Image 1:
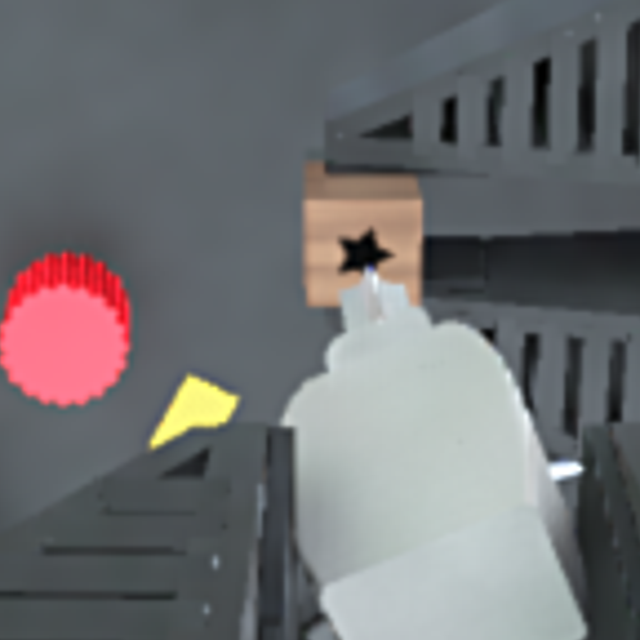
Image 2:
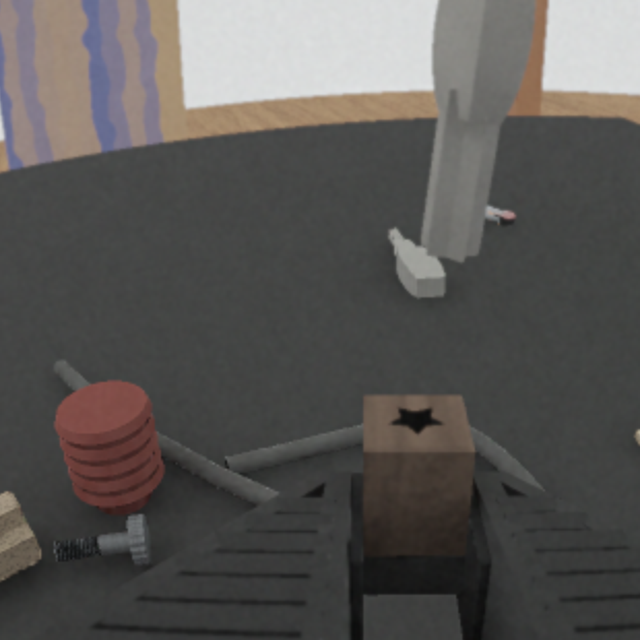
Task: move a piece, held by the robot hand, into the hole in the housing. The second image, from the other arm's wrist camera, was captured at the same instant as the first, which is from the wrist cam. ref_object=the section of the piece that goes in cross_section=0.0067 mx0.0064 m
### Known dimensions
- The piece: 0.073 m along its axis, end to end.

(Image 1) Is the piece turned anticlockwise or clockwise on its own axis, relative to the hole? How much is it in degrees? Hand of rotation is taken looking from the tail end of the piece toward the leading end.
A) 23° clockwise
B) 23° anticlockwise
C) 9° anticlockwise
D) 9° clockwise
B
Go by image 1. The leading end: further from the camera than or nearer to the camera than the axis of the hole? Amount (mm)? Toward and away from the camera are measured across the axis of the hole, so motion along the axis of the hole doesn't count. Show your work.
Image 1: leading end at (371, 297), hole at (363, 255)
Image 2: leading end at (448, 252), hole at (416, 419)
Let g be the gap along the axis, d the offset away from image 1's camera, and s the offset to the right in image 1
s ≈ 0.4 mm
In image 1 it looks 4.5 mm out along the axis: 0.33 g + 0.94 d = 4.5
In image 2 it looks 18.8 mm out along the axis: 0.87 g - 0.09 d - 0.49 s = 18.8
Solving: g = 21.5 mm, d = -2.8 mm
Final answer: nearer, 2.8 mm
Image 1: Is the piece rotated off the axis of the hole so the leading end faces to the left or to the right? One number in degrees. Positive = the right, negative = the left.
-2
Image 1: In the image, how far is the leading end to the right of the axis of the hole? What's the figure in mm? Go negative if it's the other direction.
0.4
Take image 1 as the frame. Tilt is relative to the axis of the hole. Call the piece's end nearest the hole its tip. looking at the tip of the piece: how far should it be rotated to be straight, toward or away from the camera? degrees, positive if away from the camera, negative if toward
-6°
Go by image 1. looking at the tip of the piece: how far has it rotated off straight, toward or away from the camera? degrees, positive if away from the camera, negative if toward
+6°
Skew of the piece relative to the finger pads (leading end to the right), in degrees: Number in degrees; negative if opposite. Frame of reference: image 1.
-3
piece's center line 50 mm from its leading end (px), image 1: (418, 471)
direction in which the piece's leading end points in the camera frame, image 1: [-0.03, -0.31, 0.95]
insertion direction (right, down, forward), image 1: [0.00, -0.41, 0.91]
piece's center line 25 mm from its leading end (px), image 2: (481, 30)
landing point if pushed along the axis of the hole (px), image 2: (439, 419)
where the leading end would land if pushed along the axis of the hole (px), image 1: (363, 231)
